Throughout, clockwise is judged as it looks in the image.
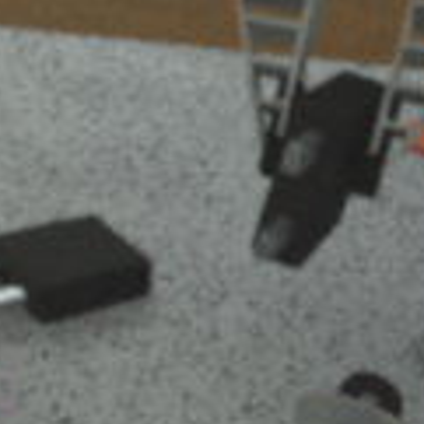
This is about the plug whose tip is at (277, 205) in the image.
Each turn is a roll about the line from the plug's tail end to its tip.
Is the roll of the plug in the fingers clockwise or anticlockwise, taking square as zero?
Clockwise
